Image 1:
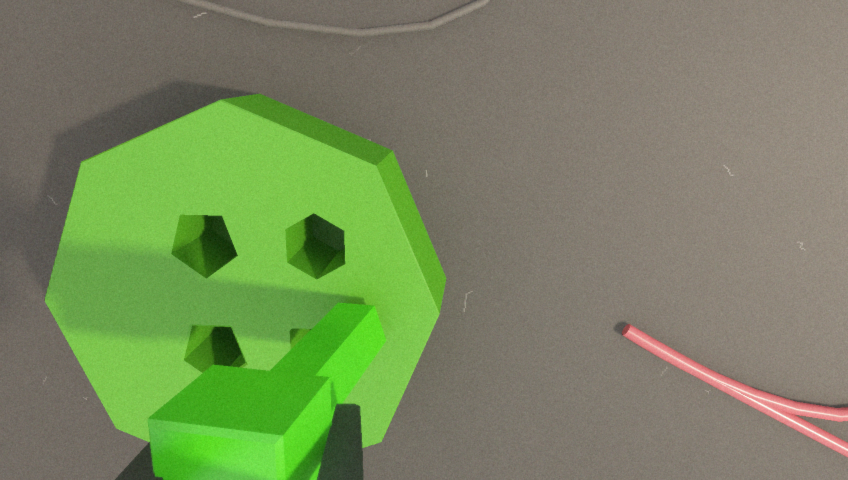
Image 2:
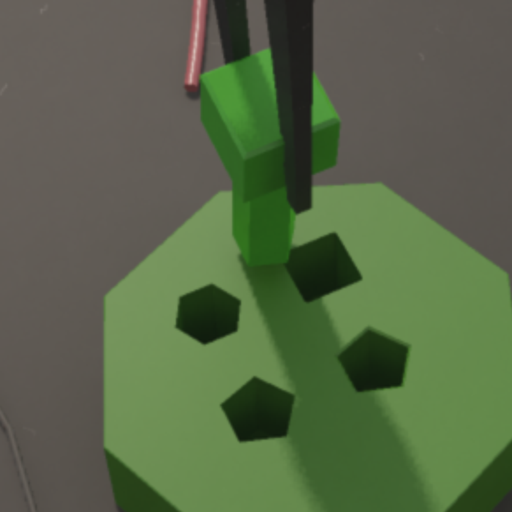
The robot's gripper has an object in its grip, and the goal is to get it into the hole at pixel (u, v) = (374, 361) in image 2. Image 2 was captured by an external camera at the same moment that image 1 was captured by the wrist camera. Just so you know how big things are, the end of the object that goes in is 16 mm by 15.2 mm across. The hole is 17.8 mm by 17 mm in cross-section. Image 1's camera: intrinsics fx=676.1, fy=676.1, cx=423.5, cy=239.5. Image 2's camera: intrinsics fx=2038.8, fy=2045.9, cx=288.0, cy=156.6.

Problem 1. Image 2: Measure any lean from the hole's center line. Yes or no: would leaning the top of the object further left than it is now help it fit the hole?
yes
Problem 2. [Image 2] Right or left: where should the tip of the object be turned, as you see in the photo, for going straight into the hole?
right
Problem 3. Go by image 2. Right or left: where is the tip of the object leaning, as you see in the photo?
left
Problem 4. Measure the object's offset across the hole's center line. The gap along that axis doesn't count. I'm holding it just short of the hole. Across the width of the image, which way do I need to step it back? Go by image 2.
To the right.
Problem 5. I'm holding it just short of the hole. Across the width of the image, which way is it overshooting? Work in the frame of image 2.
To the left.
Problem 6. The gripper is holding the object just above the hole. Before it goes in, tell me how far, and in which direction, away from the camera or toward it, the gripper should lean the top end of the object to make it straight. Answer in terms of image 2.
7 degrees, away from the camera
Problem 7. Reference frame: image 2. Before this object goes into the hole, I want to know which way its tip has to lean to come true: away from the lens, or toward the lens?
Toward the lens
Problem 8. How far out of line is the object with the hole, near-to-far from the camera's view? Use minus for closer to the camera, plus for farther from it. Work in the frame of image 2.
+33.4 mm
